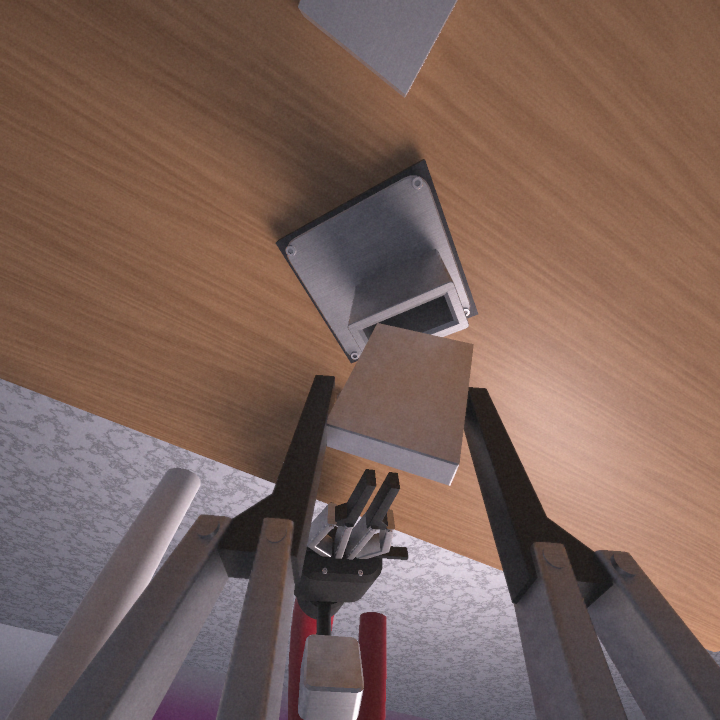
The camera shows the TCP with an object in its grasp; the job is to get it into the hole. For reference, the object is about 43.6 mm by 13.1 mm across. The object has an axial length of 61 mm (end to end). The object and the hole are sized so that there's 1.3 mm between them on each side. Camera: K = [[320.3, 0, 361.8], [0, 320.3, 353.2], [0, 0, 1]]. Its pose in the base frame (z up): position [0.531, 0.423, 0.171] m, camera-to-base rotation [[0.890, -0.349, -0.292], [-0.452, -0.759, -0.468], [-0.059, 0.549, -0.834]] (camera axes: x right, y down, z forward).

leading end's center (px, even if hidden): (421,343)
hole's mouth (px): (407,326)
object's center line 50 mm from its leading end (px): (395,428)
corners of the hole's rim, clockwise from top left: (362,331), (444,296), (454,322), (374,353)
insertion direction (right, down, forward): [0.06, -0.55, 0.83]
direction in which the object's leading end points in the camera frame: [0.32, -0.61, 0.72]
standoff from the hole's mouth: 22.8 mm
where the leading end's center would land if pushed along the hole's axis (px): (417,321)
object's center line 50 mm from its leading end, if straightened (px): (436,422)
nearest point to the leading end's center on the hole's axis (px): (410,349)
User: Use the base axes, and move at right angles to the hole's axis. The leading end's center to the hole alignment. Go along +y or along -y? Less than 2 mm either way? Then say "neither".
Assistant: neither
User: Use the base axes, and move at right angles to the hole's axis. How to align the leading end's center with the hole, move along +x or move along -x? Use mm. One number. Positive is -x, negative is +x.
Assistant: 6.1
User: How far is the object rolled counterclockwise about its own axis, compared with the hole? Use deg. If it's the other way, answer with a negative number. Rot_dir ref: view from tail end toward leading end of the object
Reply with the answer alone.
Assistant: -30
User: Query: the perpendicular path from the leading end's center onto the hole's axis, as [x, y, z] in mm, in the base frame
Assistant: [-6.1, -0.8, 0.0]
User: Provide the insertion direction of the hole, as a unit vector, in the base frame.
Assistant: [0.00, 0.00, -1.00]
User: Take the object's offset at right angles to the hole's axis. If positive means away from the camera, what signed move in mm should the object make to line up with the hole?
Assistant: +2.3 mm
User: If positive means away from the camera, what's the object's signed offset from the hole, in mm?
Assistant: -2.3 mm
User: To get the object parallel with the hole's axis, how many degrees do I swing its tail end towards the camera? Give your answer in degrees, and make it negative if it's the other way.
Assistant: 3
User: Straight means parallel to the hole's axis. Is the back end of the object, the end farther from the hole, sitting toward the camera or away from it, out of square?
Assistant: Away from it
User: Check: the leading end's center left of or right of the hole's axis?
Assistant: right
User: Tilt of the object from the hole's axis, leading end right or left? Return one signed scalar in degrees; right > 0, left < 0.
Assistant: 17
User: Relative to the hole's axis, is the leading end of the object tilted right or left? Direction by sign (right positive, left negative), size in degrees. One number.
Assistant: 17
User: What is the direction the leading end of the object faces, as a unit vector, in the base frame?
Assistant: [0.29, -0.02, -0.96]
